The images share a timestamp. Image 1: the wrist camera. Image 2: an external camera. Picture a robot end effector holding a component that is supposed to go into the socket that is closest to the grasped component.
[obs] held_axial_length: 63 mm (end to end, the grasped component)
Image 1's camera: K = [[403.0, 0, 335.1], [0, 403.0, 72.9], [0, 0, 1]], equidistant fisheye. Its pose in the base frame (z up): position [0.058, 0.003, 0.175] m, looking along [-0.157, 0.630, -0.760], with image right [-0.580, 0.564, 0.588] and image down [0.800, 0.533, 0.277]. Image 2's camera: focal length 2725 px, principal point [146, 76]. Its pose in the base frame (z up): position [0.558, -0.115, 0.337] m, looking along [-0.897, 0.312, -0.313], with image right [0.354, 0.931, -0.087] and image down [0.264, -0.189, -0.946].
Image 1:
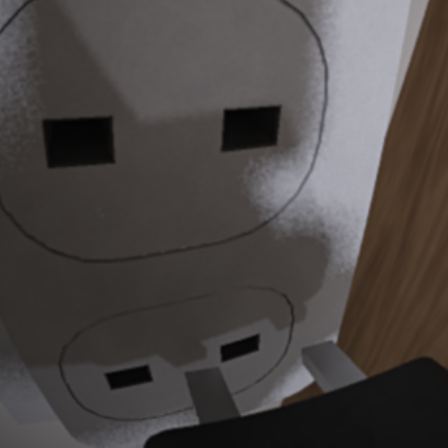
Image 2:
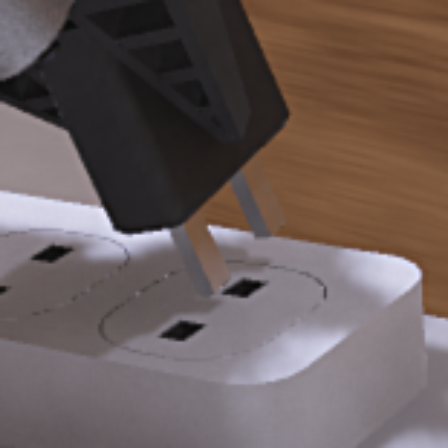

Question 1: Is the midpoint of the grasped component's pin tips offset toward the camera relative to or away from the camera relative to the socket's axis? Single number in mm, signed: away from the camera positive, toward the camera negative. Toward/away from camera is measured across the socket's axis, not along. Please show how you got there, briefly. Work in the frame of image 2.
Image 2: leading end at [244, 259], socket at [213, 309]
Image 1: leading end at [261, 364], socket at [186, 364]
Let g be the gap along the axis, d the offset away from image 2's camera, and s the offset to the right in image 2
s ≈ 6.7 mm
In image 2 it looks 9.0 mm out along the axis: 0.92 g + 0.39 d = 9.0
In image 1 it looks 12.5 mm across the axis (right is positive): 0.91 d + 0.42 s = 12.5
Solving: g = 5.3 mm, d = 10.6 mm
Final answer: +10.6
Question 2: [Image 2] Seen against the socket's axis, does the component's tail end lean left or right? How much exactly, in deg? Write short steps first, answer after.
Leading end at [244, 259]
30 mm back along its center line: [183, 124]
If it were straight, that would be at [232, 114]
The difference has a component of 50.0 px left
At about 5.23 px/mm, that's 50.0 / 5.23 = 9.6 mm
Its tail end leans asin(9.6 / 30) = 19° that way, so its leading end points right
Final answer: left, 19 degrees
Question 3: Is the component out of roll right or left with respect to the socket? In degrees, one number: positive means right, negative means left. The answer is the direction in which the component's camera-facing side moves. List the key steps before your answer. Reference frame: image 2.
Across its leading end, its midline runs from [236, 260] to [252, 258]
Matched to the socket, that would run from [236, 260] to [252, 258]
So it's rolled about 0°
Final answer: 0
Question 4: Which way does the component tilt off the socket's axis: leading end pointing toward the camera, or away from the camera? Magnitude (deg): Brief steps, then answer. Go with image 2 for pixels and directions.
If it were straight, the component would be seen about 68° from end-on
It's seen about 70° from end-on
Its tail end leans 70 - 68 = 2° away from the camera, so its leading end points toward the camera
Final answer: toward, 2 degrees
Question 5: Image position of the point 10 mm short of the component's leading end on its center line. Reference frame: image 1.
[281, 398]
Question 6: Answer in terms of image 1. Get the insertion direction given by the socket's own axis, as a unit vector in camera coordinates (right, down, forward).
[-0.59, -0.28, 0.76]
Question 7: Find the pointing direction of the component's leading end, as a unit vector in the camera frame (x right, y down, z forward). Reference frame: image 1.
[-0.47, 0.00, 0.88]
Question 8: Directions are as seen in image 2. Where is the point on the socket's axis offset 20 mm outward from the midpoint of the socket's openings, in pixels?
[205, 211]
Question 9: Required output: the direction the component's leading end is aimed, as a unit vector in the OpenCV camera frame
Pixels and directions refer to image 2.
[0.40, 0.88, 0.27]
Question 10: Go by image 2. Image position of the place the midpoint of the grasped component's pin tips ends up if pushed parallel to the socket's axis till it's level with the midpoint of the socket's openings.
[246, 284]
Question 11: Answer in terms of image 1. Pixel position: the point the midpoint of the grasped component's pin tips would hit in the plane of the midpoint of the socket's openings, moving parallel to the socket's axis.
[247, 344]
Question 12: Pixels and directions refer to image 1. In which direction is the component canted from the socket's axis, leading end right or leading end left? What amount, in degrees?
right, 5 degrees
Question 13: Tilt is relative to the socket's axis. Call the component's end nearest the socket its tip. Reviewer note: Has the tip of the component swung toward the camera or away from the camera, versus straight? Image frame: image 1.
The tip has swung 18° away from the camera.
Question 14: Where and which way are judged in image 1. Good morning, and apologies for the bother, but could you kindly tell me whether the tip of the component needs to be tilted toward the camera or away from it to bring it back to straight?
Toward
